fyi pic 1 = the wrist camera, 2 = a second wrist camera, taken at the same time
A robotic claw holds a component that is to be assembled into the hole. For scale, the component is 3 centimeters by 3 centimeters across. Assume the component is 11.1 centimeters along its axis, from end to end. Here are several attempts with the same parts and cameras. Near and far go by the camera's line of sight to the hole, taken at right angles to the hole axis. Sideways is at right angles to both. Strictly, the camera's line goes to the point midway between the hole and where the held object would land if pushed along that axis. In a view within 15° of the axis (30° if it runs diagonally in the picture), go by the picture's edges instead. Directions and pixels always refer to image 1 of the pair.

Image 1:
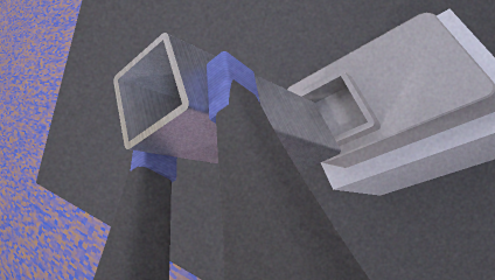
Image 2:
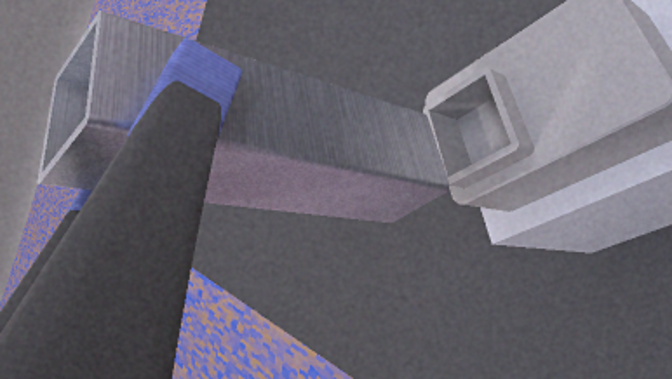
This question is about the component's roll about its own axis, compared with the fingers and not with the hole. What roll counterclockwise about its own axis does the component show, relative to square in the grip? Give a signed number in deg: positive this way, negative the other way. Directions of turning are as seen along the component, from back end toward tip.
0

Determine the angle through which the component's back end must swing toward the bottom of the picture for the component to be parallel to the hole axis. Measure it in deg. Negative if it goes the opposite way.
0

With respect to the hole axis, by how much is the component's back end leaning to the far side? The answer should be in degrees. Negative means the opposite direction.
0

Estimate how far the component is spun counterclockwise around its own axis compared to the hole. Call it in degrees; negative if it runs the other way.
2

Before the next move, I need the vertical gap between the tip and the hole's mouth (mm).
29.3 mm

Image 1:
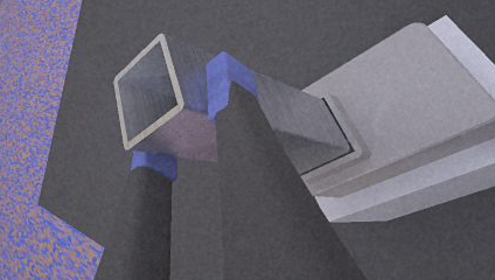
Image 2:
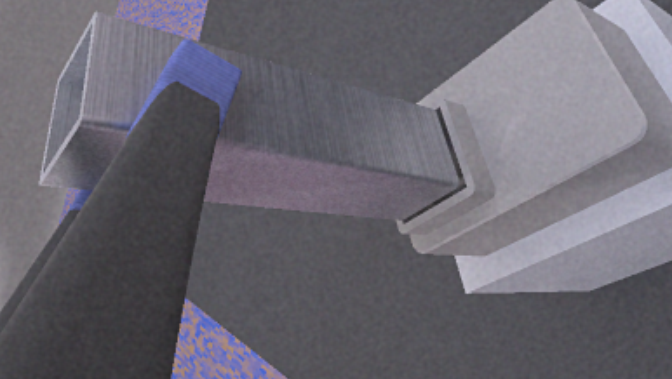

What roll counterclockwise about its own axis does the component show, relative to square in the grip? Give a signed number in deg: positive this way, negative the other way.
0

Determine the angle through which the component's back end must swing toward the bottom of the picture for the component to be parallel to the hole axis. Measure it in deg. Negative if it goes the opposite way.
0

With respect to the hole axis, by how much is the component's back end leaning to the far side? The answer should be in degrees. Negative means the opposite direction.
0

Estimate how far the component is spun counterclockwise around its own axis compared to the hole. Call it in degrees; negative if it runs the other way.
0

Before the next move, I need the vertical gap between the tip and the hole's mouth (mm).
2.5 mm

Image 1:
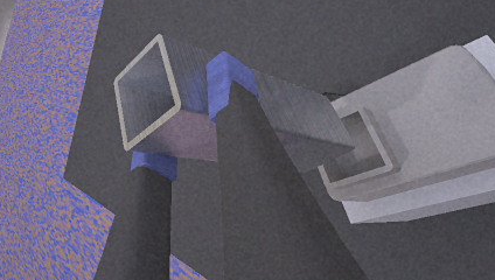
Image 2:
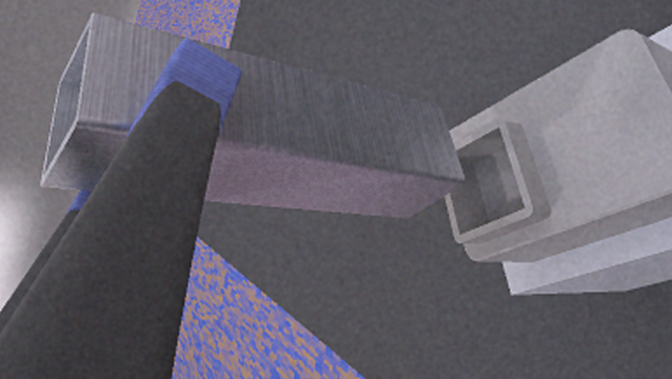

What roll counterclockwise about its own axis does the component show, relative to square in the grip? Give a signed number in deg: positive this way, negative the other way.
0

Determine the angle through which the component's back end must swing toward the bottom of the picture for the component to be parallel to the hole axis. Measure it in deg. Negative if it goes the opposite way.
0

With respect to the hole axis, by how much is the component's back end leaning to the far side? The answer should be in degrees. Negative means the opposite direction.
0

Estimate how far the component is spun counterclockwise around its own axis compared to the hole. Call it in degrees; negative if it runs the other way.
5

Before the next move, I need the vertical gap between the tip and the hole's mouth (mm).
28.7 mm

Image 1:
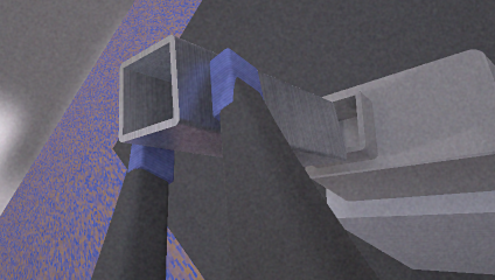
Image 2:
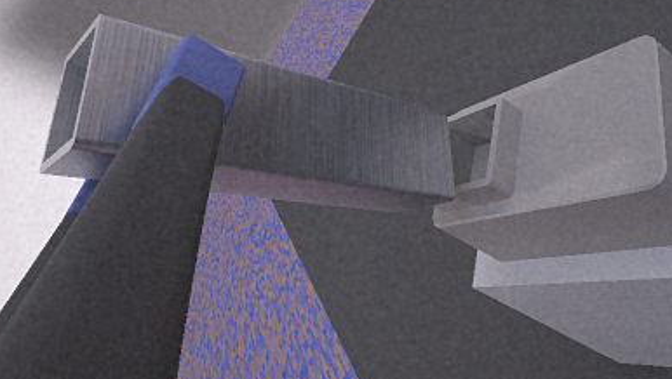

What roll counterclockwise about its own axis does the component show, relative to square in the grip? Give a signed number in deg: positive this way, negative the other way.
-15

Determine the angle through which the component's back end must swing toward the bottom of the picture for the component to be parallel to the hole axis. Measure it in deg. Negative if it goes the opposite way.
-9

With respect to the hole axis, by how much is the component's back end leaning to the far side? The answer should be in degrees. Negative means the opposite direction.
-19

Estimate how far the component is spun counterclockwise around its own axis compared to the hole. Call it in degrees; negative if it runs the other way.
1

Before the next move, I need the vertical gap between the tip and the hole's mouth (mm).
18.3 mm
